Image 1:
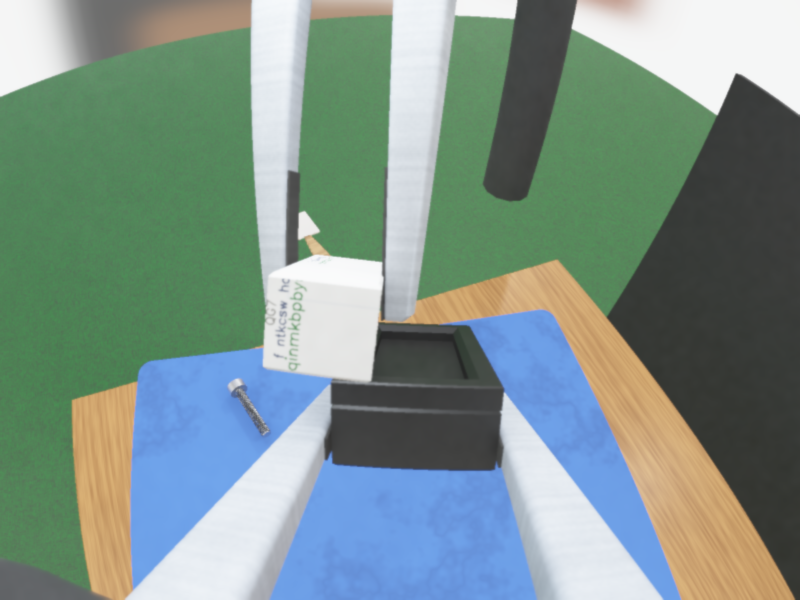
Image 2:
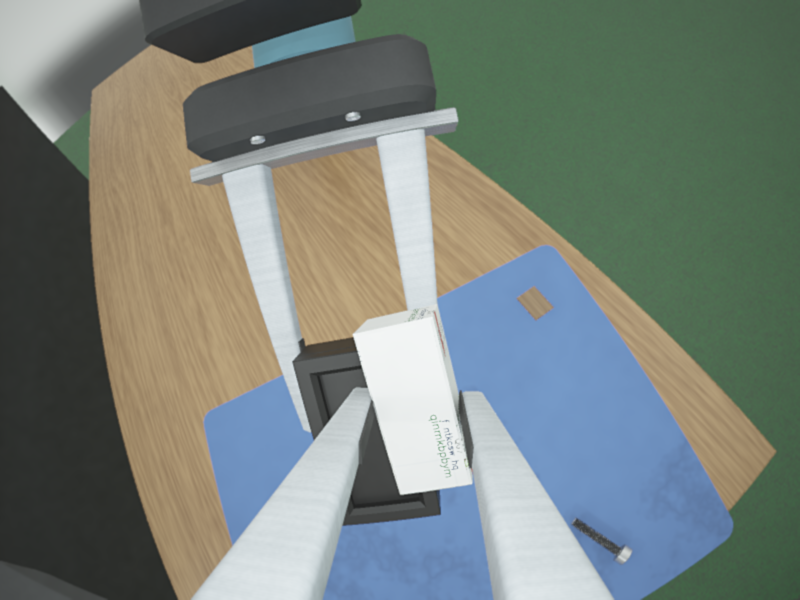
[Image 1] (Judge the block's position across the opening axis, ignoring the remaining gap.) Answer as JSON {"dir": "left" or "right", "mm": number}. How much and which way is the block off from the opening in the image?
{"dir": "left", "mm": 25.3}
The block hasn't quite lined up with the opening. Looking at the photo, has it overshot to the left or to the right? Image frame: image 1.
It has overshot to the left.
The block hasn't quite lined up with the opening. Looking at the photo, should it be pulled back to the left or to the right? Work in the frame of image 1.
It should be pulled back to the right.
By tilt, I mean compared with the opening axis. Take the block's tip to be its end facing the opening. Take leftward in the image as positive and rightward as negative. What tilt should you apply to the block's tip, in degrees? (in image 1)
-5°
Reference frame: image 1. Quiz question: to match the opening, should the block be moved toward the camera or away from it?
Away from it
